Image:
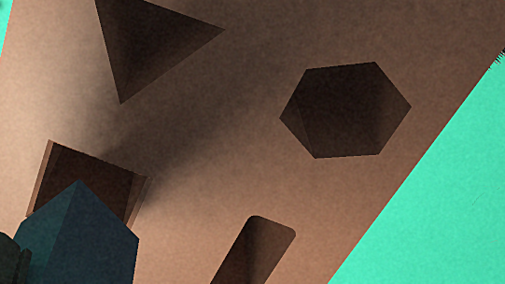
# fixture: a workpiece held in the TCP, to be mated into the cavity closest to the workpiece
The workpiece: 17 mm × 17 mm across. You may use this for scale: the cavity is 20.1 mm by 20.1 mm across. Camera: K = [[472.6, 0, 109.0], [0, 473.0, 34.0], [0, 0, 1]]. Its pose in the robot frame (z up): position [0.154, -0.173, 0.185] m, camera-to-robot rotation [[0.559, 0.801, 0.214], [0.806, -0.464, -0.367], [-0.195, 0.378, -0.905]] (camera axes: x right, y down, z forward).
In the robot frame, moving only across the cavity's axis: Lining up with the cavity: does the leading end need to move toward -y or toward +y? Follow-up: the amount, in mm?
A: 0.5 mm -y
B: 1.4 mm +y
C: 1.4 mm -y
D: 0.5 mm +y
B
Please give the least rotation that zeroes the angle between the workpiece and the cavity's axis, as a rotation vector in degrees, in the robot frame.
[4, 3, 0]
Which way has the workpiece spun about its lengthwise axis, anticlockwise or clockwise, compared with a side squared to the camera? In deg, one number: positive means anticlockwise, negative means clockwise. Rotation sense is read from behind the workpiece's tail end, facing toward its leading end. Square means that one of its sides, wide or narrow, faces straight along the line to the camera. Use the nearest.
-30.4
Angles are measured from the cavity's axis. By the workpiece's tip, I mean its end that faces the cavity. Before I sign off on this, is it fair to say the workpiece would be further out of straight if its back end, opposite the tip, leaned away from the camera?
No
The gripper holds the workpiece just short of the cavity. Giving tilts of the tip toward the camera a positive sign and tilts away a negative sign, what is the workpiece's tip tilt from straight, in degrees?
-4.6°
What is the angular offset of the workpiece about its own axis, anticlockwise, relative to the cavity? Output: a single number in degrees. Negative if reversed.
-28.5
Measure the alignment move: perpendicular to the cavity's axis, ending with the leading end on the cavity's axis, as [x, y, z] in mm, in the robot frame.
[-2.2, 1.4, 0.0]
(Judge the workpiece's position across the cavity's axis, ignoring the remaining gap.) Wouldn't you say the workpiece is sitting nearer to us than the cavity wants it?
No
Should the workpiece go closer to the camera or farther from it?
Closer
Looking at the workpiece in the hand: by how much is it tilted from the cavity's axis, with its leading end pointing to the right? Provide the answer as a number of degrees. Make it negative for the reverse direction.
-0.4
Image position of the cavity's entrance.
(85, 198)
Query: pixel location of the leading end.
(79, 229)
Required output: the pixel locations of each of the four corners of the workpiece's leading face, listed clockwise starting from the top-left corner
(21, 221), (79, 177), (139, 237), (79, 276)
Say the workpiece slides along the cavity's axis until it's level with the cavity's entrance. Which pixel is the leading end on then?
(86, 208)
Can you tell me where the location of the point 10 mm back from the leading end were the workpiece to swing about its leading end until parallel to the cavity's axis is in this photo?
(65, 270)
